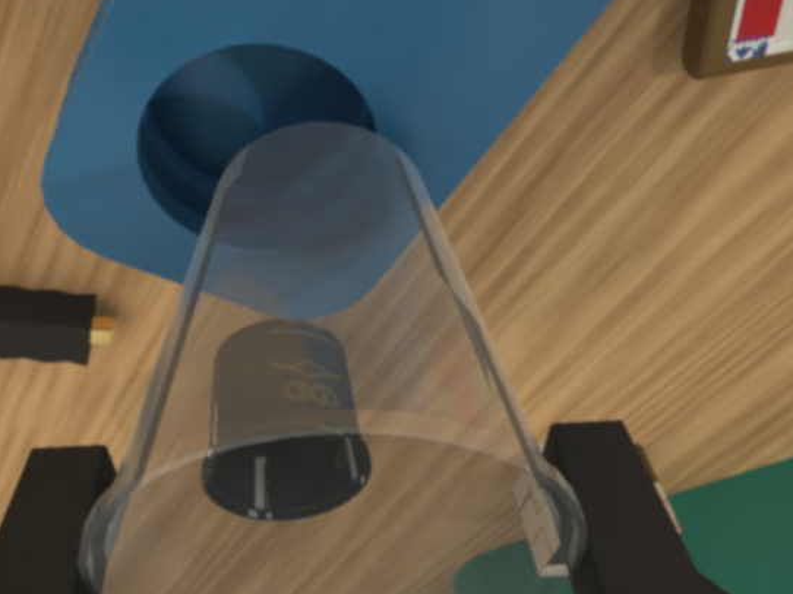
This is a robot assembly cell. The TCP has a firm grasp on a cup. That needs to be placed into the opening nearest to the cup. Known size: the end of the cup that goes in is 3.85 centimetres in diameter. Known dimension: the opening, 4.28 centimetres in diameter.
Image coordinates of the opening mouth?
(260, 156)
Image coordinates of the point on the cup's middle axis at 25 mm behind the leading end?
(325, 311)
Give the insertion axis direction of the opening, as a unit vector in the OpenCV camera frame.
[-0.11, -0.67, 0.73]
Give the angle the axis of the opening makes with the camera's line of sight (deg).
33.2
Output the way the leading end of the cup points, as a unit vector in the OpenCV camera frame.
[-0.05, -0.68, 0.73]
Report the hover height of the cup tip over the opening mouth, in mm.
6
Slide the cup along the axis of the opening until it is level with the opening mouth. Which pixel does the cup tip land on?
(318, 194)
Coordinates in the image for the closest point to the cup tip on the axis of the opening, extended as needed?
(261, 175)
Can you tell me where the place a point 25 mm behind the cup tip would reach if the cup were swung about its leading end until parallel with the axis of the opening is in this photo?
(335, 310)
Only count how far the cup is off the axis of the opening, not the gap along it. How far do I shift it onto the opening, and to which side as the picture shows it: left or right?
10 mm to the left
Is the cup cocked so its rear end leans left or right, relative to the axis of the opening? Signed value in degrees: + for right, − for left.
-3.6
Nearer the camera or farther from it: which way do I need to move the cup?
Nearer the camera.
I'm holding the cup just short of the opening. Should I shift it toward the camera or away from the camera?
I should shift it toward the camera.
